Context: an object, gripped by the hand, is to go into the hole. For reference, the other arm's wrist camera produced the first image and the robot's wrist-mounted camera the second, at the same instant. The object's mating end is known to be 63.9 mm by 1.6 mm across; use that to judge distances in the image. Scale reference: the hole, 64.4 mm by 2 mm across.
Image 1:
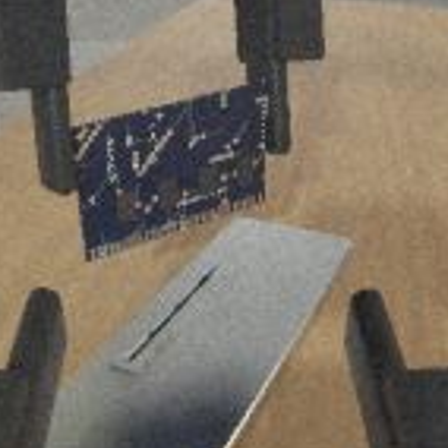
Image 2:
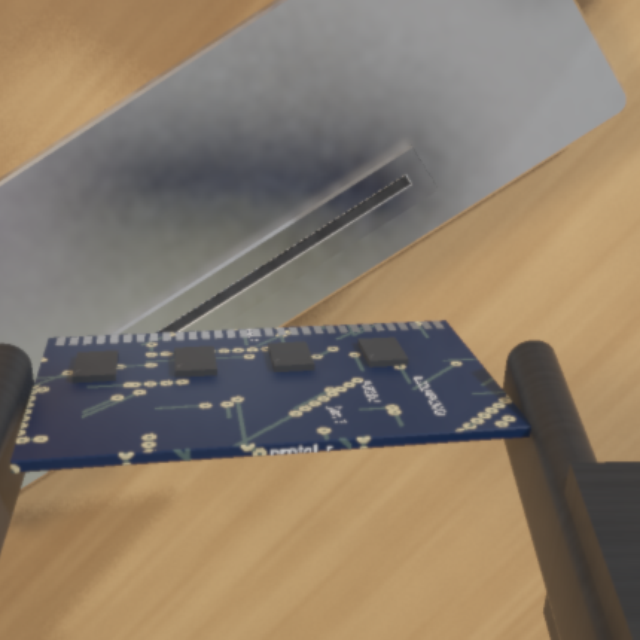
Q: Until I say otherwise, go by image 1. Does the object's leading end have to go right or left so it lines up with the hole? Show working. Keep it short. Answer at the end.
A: Leading end at [179, 229], hole at [176, 308]
Gap along the axis ≈ 28.6 mm
Pushed straight in, it lands at [180, 307]
Its miss has a component of 3.9 px right
Scale that way ≈ 3.02 px/mm
Offset = 3.9 / 3.02 = 1.3 mm
Final answer: Left
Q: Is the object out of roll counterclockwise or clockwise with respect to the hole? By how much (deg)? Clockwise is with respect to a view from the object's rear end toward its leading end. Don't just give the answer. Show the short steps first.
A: Across its leading end, its midline runs from [90, 260] to [260, 202]
Matched to the hole, that would run from [131, 283] to [219, 186]
So it's rolled about 34° clockwise
Final answer: 34° clockwise
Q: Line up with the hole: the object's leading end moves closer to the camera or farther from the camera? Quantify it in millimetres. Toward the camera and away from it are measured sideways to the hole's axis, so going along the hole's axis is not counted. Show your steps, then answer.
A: Image 1: leading end at [179, 229], hole at [176, 308]
Image 2: leading end at [254, 332], hole at [264, 271]
Let g be the gap along the axis, d the offset away from image 1's camera, and s the offset to the right in image 1
s ≈ 1.3 mm
In image 1 it looks 24.7 mm out along the axis: 0.85 g + 0.53 d = 24.7
In image 2 it looks 9.9 mm out along the axis: 0.34 g + 0.81 d - 0.48 s = 9.9
Solving: g = 28.4 mm, d = 1.1 mm
Final answer: 1.1 mm closer
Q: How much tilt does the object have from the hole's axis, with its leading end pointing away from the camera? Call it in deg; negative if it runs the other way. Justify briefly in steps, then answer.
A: If it were straight, the object would be seen about 64° from end-on
It's seen about 58° from end-on
Its rear end leans 64 - 58 = 6° closer to the camera, so its leading end points farther from the camera
Final answer: +6
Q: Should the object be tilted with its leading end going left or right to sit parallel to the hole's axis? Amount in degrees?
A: 3° left
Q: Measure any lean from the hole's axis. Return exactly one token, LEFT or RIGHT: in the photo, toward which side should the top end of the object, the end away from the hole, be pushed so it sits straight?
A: RIGHT
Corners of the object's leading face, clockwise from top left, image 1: [89, 258], [259, 201], [261, 203], [91, 261]
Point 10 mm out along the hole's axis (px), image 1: [176, 282]
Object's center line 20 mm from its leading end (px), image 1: [176, 172]
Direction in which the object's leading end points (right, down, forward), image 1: [-0.02, 0.88, 0.47]
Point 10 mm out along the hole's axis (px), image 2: [264, 290]
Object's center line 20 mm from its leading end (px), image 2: [266, 379]
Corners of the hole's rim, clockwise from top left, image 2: [122, 354], [402, 177], [407, 186], [128, 362]
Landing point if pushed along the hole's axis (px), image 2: [255, 272]
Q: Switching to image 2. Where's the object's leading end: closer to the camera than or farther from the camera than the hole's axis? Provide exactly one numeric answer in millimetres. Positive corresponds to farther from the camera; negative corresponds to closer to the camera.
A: +0.3
